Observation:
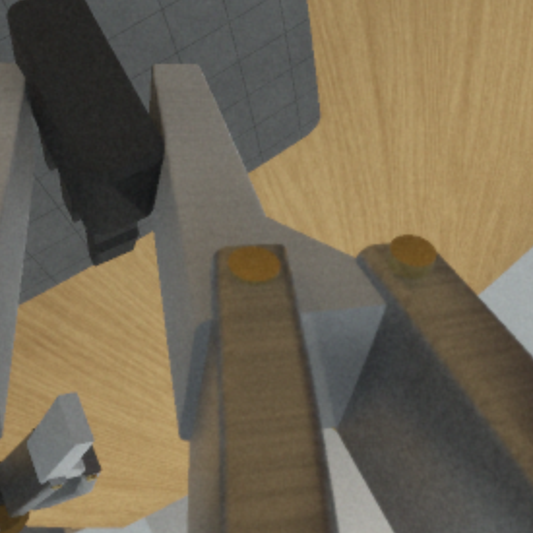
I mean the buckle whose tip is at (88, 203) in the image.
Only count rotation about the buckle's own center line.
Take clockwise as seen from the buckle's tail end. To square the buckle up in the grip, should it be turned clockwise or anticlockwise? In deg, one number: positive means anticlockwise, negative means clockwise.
-24
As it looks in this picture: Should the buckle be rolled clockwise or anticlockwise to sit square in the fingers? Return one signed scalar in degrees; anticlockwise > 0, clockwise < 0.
-24
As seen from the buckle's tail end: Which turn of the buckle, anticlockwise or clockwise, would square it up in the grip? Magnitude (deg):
24 degrees clockwise
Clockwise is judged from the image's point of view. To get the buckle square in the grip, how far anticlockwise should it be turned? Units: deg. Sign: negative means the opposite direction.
-24
